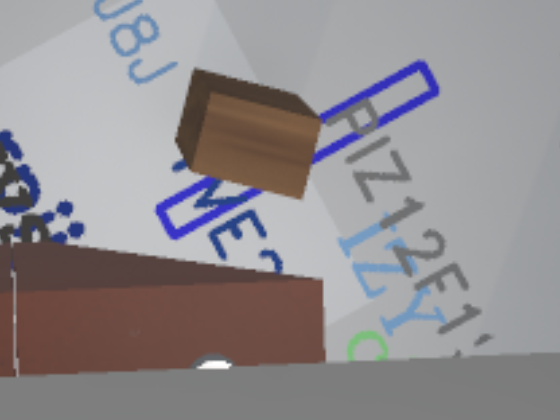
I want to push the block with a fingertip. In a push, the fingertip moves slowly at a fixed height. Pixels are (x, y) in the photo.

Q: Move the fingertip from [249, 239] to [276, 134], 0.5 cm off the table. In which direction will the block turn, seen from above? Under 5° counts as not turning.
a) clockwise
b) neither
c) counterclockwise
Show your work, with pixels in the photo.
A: In the photo, it goes mostly up.
The center of mass is at [245, 131]. Projected to the push's height, it's at [239, 122].
The push's line passes right of the center of mass.
Pushing up, right of the center of mass, turns it counterclockwise.
Answer: c
